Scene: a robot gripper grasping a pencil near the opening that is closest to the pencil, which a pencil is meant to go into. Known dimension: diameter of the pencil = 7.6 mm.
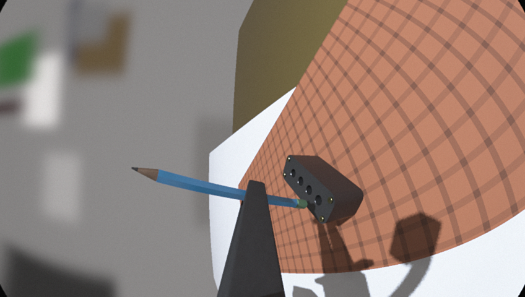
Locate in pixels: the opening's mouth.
(318, 200)
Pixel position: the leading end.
(304, 204)
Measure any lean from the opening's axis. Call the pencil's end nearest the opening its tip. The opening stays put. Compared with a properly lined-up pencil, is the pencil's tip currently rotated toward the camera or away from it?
The tip is rotated 16° away from the camera.
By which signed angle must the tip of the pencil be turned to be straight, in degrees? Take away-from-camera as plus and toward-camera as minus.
-16°
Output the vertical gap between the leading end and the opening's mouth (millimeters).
14
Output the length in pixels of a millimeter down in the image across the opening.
1.2
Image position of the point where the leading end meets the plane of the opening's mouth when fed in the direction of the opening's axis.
(317, 202)
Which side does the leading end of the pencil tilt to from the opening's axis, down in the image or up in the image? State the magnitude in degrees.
9 degrees down
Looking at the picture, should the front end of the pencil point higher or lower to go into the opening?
higher
